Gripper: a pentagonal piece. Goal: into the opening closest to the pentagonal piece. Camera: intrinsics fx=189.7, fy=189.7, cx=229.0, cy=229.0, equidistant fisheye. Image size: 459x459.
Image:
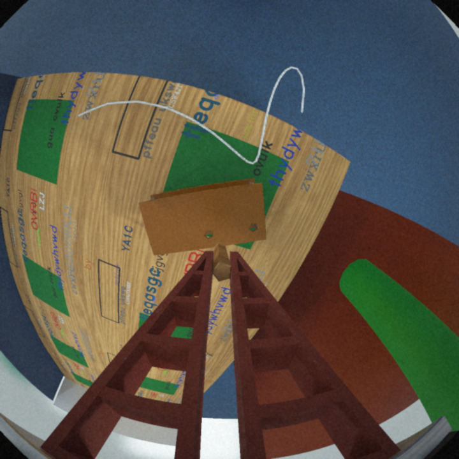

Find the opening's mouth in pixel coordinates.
(208, 234)

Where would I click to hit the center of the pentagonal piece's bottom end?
(220, 247)

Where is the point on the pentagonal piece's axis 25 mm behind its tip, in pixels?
(220, 251)

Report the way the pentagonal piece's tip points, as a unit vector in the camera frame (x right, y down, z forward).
[-0.06, -0.05, 1.00]

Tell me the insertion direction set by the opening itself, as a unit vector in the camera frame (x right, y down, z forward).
[-0.07, -0.37, 0.93]

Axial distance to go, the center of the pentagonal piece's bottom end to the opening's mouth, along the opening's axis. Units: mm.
Unclear from this far: roughly 26 to 47 mm. A closer look would settle it.

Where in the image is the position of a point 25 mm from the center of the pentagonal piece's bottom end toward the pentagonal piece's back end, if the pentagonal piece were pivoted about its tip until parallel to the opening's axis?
(220, 261)

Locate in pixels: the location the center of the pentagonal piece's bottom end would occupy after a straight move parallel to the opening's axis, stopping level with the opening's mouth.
(219, 233)

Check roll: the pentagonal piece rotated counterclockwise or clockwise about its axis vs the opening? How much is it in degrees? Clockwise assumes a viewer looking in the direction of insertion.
Hard to tell from this view: probably between 18.0° clockwise and 9.0° counterclockwise. A closer look or another angle would help.

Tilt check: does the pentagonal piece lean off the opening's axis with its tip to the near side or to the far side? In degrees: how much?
18.6° to the far side
